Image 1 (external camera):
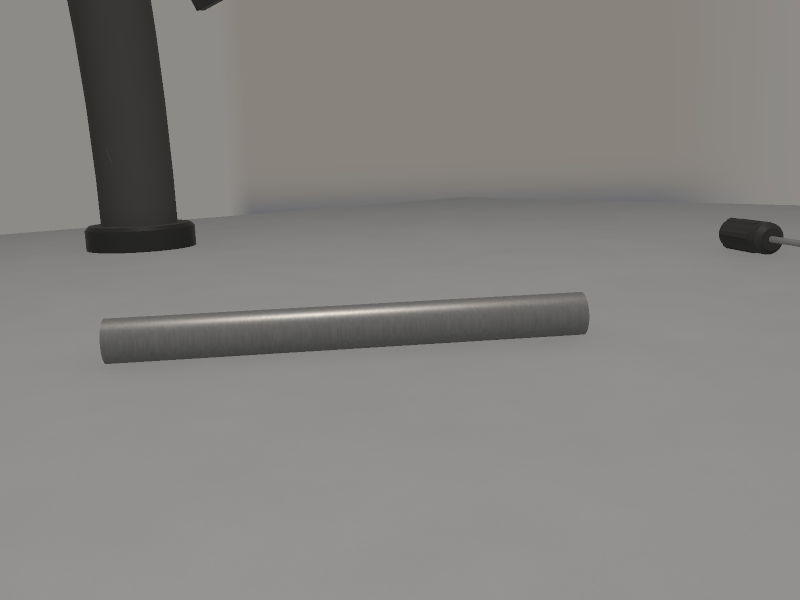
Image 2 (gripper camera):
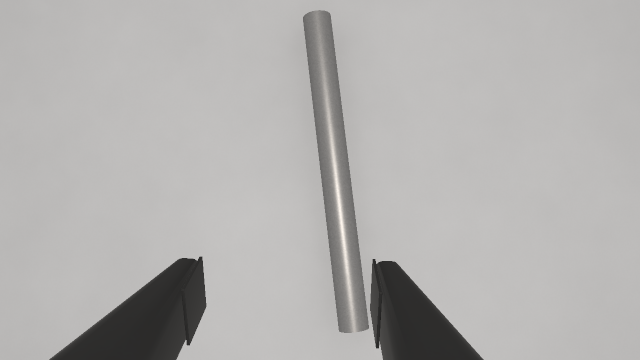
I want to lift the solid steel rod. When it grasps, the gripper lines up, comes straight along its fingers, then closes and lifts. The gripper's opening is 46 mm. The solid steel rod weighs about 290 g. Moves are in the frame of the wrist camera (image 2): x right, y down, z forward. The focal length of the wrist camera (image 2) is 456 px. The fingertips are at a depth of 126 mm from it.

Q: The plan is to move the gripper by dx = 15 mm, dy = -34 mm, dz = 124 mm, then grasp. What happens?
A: It's held firmly, and lifts cleanly.
